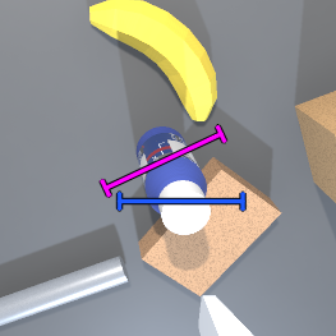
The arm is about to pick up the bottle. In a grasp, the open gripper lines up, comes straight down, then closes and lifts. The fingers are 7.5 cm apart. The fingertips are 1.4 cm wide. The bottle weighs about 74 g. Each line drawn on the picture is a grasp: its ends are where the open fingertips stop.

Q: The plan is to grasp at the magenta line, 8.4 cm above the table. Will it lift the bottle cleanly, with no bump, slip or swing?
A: No
